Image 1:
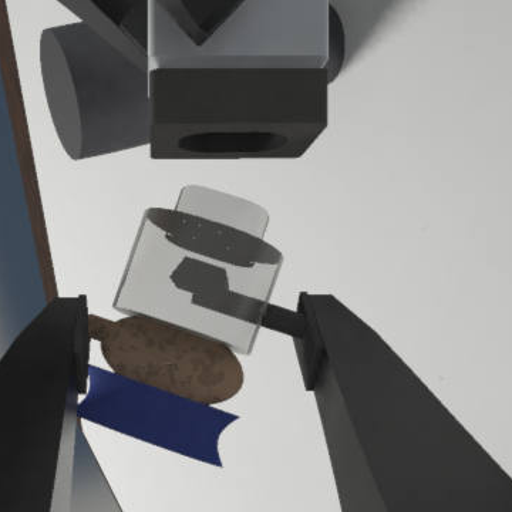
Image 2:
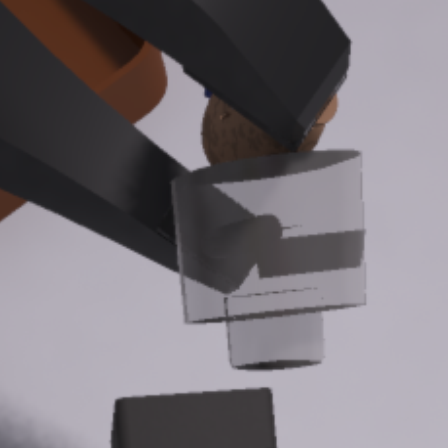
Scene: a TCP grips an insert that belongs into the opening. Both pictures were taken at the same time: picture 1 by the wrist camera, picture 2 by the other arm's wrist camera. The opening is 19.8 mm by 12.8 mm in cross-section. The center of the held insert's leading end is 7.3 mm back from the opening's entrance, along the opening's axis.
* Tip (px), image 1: (226, 201)
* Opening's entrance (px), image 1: (232, 142)
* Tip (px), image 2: (276, 365)
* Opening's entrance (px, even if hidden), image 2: (184, 417)
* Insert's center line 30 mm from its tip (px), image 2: (262, 149)
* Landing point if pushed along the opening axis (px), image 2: (280, 412)
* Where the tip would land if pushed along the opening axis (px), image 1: (225, 164)
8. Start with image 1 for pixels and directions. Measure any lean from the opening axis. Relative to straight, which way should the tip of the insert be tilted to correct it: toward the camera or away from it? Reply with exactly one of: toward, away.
toward
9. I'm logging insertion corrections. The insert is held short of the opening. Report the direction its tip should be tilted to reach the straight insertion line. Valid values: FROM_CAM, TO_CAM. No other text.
TO_CAM
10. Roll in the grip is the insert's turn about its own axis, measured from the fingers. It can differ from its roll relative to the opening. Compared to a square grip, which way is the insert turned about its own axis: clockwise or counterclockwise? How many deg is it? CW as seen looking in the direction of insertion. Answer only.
Counterclockwise, 10.1°
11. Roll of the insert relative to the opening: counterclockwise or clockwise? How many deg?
Counterclockwise, 10.7°
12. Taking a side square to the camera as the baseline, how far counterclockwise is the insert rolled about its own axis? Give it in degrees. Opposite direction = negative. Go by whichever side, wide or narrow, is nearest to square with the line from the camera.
8.7
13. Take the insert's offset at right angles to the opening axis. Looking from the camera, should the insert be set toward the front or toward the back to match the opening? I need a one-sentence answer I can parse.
It should be set toward the front.
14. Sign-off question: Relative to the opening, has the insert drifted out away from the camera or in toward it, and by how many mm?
Out away from the camera, 15.2 mm
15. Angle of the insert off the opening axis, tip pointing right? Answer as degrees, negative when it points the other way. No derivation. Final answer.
19.5
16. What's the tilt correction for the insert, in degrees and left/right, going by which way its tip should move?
19.5° left
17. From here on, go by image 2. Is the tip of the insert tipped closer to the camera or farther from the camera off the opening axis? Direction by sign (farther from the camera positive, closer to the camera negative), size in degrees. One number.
20.3
